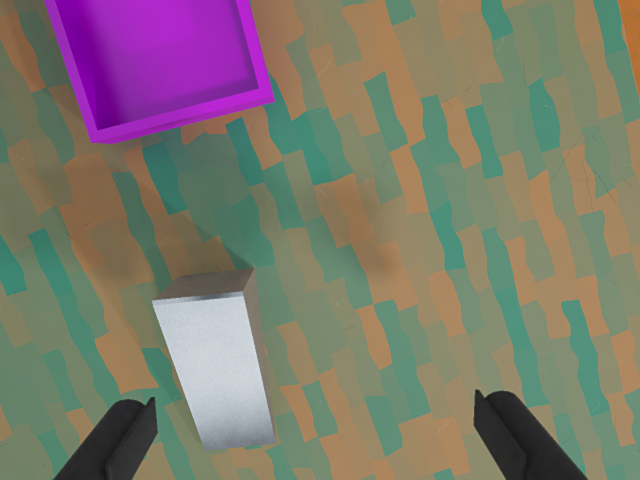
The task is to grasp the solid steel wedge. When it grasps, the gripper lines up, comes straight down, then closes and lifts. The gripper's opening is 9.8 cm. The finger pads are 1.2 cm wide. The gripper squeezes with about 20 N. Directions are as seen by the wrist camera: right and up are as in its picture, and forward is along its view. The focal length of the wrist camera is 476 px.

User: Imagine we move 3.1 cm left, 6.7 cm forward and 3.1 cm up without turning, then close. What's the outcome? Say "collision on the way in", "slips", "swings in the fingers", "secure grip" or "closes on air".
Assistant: secure grip
